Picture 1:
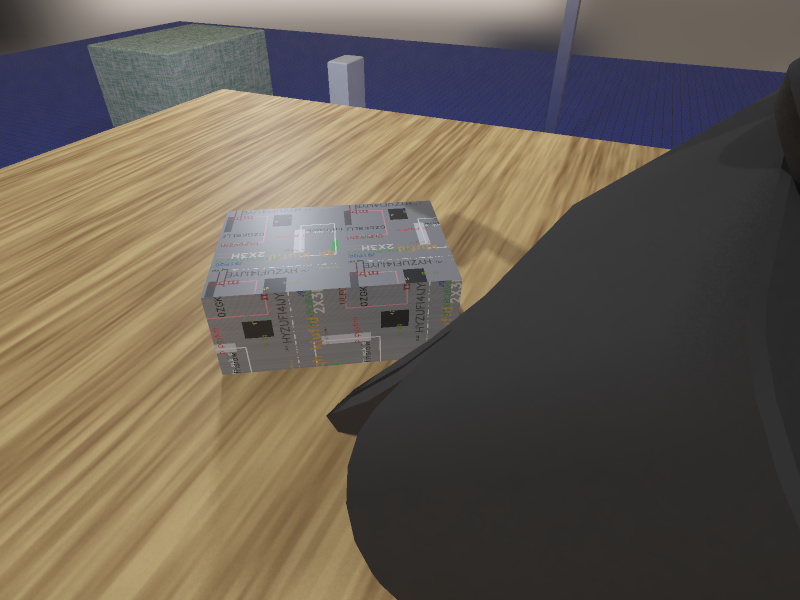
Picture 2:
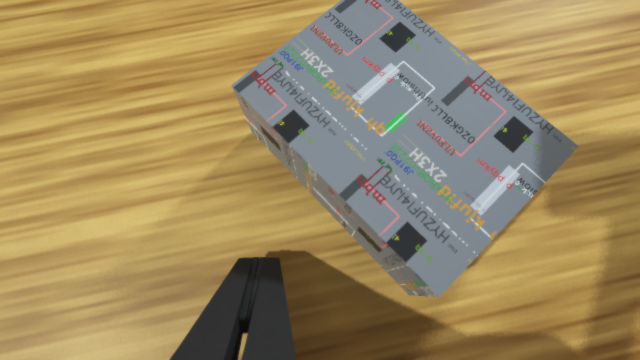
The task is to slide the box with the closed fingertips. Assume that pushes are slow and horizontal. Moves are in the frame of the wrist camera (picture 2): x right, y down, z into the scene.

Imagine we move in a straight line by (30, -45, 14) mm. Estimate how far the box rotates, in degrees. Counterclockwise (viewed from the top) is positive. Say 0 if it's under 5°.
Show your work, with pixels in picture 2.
The push goes from (260, 263) to (337, 148).
In picture 2, it goes mostly up.
The center of mass is at (389, 137). Projected to the push's height, it's at (385, 146).
The push's line passes left of the center of mass.
Pushing up, left of the center of mass, turns it clockwise.
Answer: -14
